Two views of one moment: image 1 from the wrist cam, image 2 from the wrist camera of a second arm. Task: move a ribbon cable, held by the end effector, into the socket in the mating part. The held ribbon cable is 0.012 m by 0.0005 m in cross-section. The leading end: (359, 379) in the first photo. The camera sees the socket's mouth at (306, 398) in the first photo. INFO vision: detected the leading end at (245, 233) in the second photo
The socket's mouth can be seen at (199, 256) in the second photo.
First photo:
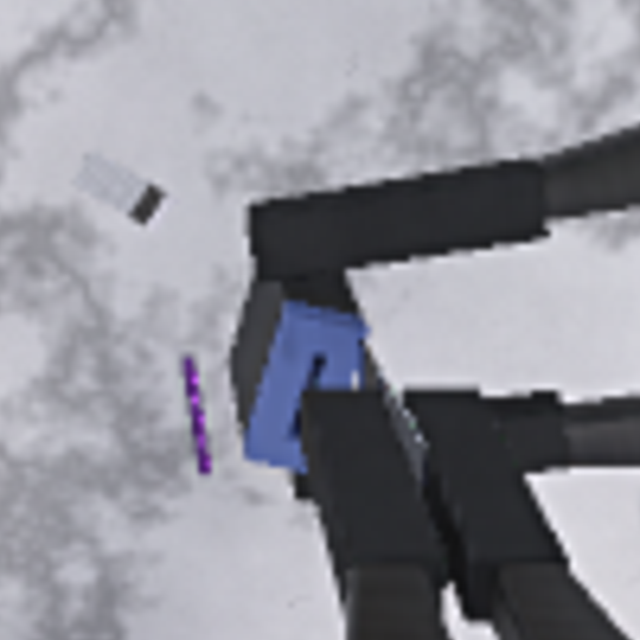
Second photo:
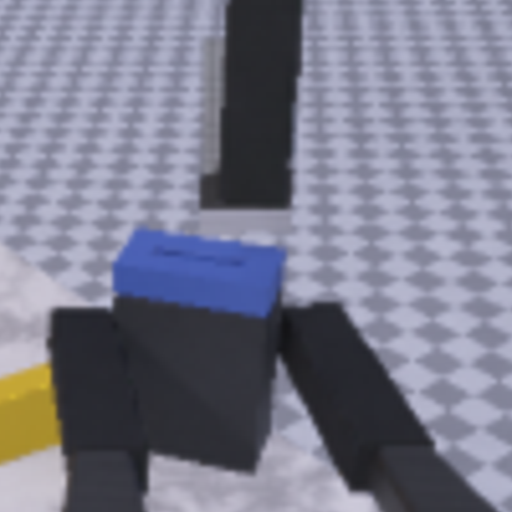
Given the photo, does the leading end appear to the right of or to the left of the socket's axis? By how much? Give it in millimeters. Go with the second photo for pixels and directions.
Right, 6 mm
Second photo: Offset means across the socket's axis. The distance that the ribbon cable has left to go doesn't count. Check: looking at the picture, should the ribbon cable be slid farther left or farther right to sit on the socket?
Farther left
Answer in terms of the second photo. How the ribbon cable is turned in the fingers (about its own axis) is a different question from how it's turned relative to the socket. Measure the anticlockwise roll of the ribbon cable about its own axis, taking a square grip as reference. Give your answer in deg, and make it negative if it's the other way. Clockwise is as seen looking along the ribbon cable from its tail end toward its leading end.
3
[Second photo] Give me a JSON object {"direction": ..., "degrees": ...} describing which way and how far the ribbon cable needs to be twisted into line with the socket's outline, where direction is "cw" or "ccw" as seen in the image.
{"direction": "cw", "degrees": 16}
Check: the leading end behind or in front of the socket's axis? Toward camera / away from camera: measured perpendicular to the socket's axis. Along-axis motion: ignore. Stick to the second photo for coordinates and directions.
In front
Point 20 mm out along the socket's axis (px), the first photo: (325, 466)
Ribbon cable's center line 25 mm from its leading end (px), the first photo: (412, 474)
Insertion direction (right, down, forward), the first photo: [-0.02, -0.46, 0.89]
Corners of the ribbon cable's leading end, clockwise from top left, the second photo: (200, 233), (290, 230), (290, 233), (200, 235)
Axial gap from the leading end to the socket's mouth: 7 mm
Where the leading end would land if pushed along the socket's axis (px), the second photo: (242, 277)
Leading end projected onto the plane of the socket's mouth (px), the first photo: (350, 357)
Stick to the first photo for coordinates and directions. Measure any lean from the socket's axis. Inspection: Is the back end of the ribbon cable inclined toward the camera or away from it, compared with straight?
The back end is inclined 3° away from the camera.
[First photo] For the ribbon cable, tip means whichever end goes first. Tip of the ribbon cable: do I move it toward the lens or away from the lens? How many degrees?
Away from the lens, 3°
